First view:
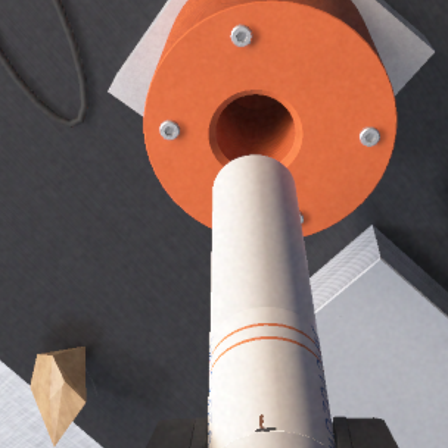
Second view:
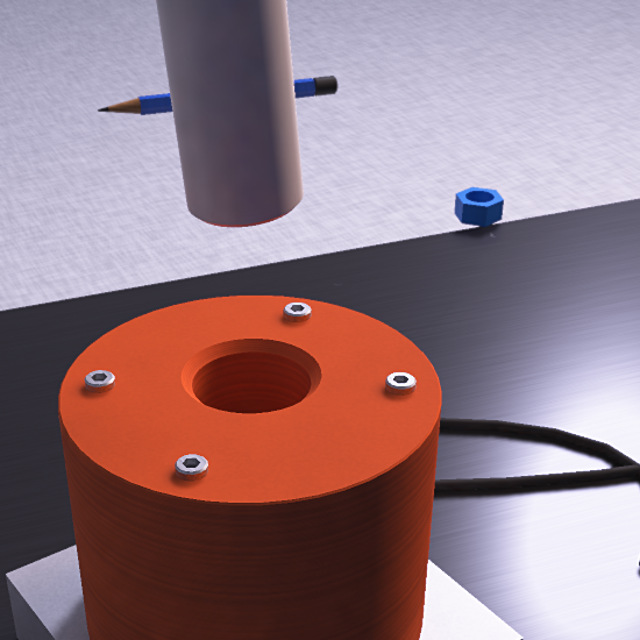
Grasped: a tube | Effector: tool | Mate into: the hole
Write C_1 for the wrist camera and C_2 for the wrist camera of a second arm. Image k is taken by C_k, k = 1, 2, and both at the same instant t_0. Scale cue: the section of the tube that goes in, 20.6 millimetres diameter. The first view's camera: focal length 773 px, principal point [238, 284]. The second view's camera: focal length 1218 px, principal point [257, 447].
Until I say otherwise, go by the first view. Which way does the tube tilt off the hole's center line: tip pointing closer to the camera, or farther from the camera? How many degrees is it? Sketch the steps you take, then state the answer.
If it were straight, the tube would be seen about 26° from end-on
It's seen about 30° from end-on
Its rear end leans 30 - 26 = 4° farther from the camera, so its tip points closer to the camera
So: 4 degrees closer
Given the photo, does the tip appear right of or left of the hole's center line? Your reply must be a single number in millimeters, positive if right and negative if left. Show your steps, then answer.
Tip at [254, 190], hole at [255, 135]
Gap along the axis ≈ 35.4 mm
Pushed straight in, it lands at [255, 136]
Its miss has a component of 0.2 px left
Scale that way ≈ 3.48 px/mm
Offset = 0.2 / 3.48 = 0.1 mm
So: -0.1
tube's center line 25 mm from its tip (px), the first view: [257, 246]
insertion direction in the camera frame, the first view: [0.03, -0.54, 0.84]
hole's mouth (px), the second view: [251, 374]
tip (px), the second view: [245, 203]
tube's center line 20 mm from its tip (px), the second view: [232, 93]
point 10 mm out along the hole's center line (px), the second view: [250, 329]
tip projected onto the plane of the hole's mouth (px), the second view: [250, 373]
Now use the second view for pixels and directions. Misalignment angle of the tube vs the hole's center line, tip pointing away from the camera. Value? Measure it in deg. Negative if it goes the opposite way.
1
